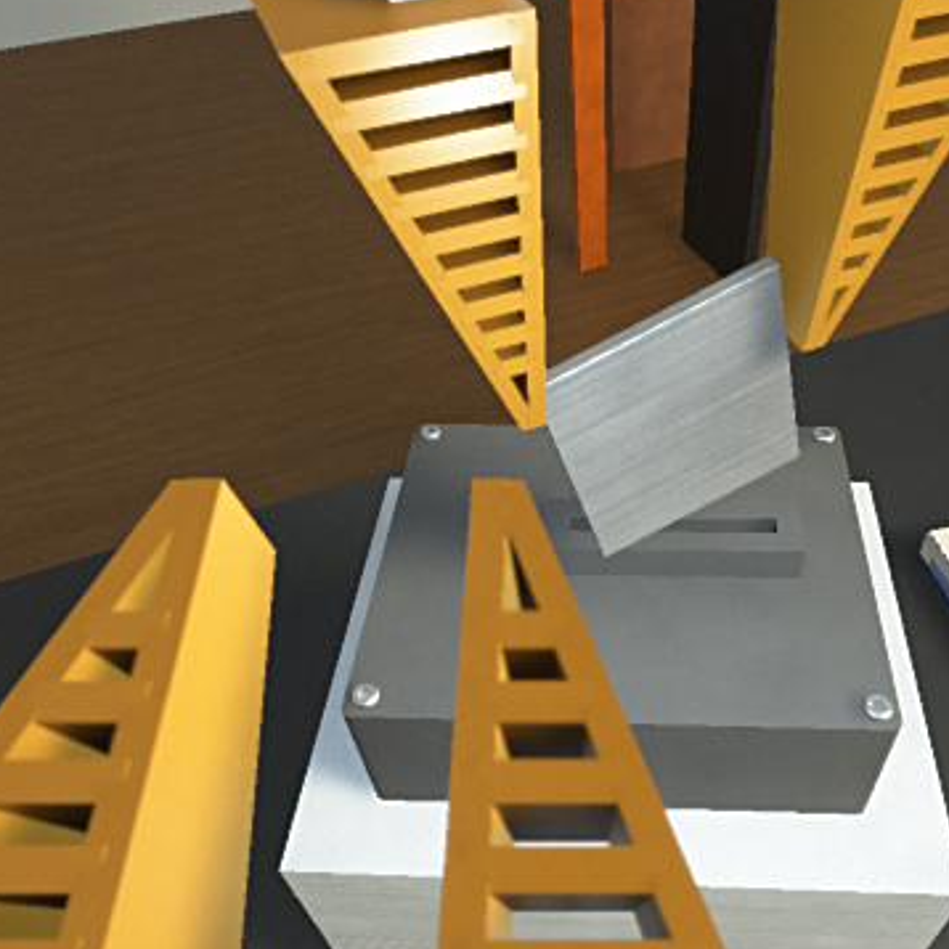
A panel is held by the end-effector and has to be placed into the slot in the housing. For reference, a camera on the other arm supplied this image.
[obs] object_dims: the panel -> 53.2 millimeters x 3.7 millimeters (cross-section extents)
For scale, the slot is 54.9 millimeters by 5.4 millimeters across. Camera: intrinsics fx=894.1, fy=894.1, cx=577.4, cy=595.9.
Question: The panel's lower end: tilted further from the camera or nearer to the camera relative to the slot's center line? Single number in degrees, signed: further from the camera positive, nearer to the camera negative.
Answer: 10
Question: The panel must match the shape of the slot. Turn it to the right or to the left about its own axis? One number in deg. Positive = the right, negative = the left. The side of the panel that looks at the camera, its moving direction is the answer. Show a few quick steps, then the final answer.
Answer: Across its lower end, its midline runs from (602, 552) to (795, 451)
Matched to the slot, that would run from (593, 517) to (810, 485)
So it's rolled about 25° to the right
Answer: -25
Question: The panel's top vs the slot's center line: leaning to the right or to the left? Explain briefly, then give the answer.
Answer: Lower end at (699, 502)
50 mm back along its center line: (658, 349)
If it were straight, that would be at (715, 320)
The difference has a component of 54.6 px to the left
At about 5.01 px/mm, that's 54.6 / 5.01 = 10.9 mm
Its top leans asin(10.9 / 50) = 13° that way, so its lower end points to the right
Answer: Left
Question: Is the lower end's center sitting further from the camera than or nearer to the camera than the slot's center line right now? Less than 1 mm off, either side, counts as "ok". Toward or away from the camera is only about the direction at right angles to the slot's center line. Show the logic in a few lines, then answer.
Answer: Lower end at (699, 502), slot at (672, 524)
Gap along the axis ≈ 17.5 mm
Pushed straight in, it lands at (694, 551)
Its miss has a component of 25.9 px nearer to the camera
Scale that way ≈ 2.71 px/mm
Offset = 25.9 / 2.71 = 9.6 mm
Answer: Nearer
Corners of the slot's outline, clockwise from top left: (570, 515), (775, 518), (777, 532), (568, 530)
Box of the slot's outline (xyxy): [568, 515, 777, 532]
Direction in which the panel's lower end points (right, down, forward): [0.27, 0.52, 0.81]
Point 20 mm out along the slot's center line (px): (675, 467)
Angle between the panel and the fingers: 15°
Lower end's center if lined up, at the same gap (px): (675, 474)
